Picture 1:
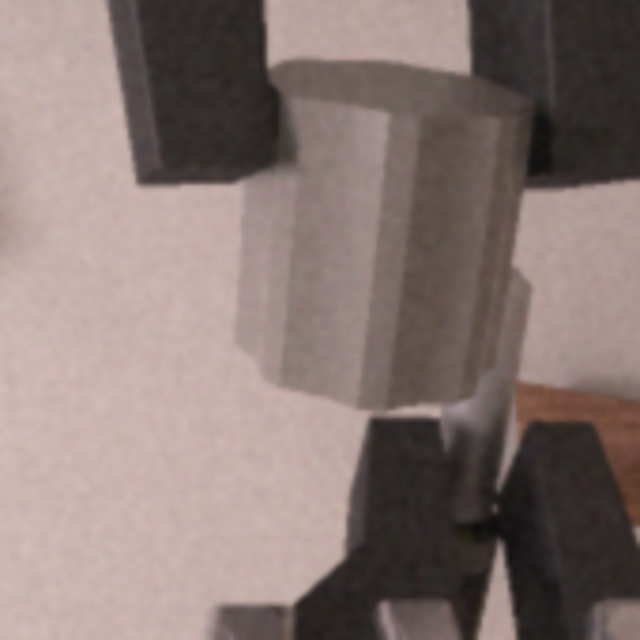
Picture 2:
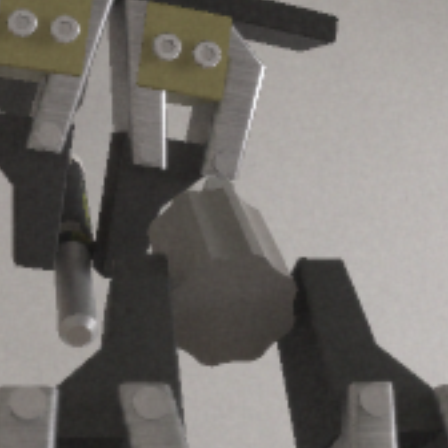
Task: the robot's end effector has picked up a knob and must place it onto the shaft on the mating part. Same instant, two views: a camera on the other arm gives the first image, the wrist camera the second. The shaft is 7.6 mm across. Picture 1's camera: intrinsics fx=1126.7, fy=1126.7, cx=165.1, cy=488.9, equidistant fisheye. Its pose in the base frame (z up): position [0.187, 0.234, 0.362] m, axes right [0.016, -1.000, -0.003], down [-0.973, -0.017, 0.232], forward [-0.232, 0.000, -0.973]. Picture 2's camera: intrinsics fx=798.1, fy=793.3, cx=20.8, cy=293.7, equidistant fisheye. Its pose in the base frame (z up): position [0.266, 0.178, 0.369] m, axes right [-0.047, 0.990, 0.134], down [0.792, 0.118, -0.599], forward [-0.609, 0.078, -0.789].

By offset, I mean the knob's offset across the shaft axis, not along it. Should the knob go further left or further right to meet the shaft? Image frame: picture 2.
left
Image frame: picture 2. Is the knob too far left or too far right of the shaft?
right
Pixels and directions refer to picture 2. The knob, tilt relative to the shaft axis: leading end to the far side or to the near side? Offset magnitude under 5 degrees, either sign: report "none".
none
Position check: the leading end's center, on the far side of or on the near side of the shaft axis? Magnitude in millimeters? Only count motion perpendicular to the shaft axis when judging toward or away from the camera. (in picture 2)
15 mm to the near side
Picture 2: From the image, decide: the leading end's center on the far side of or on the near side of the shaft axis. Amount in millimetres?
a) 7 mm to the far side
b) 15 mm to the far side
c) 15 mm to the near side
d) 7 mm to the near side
c
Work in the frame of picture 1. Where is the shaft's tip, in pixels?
[497, 269]
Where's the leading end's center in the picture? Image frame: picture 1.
[364, 352]
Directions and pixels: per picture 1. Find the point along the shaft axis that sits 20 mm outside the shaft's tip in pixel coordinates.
[522, 74]
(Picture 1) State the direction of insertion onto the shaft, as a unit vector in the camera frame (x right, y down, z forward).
[-0.01, 0.85, 0.53]
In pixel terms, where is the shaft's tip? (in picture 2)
[79, 335]
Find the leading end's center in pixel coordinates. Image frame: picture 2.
[206, 239]
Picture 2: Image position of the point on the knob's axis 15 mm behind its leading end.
[223, 288]
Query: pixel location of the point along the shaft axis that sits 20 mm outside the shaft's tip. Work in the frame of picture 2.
[85, 409]
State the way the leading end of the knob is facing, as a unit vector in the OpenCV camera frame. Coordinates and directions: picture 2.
[0.02, -0.56, 0.83]
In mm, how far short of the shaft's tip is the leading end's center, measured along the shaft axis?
1 mm
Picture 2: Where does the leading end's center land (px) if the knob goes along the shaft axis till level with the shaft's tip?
[204, 236]
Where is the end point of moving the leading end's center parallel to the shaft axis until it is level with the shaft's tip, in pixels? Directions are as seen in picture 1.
[363, 366]
